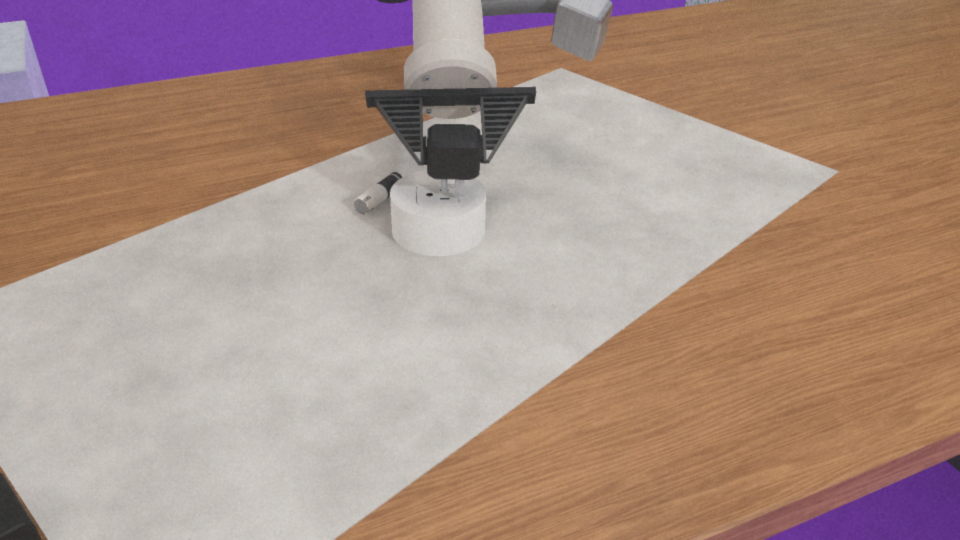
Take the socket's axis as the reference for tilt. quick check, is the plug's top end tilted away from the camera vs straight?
no
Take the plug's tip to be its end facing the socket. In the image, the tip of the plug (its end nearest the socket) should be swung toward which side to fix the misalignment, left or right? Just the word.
right
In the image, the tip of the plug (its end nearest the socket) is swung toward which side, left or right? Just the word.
left
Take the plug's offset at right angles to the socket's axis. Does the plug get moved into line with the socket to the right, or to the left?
left
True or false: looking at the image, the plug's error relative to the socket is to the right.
True
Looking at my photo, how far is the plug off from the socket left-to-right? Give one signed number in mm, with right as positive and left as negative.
+11 mm
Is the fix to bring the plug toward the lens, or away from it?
Away from the lens, 3 mm.
